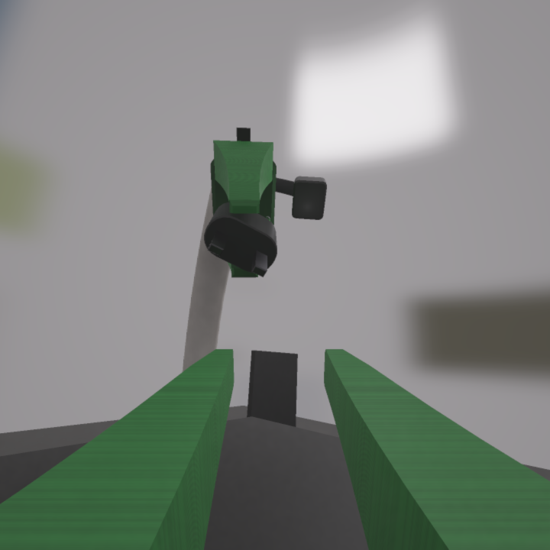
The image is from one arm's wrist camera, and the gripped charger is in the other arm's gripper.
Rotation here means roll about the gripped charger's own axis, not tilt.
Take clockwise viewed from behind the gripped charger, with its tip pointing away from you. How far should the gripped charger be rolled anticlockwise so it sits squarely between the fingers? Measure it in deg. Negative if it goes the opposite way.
-27
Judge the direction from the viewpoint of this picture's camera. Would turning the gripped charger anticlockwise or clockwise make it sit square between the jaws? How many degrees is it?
27° anticlockwise
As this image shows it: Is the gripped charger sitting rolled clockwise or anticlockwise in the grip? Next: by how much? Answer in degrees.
27° clockwise
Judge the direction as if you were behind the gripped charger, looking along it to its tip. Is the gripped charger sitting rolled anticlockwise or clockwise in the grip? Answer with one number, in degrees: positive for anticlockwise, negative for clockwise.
27
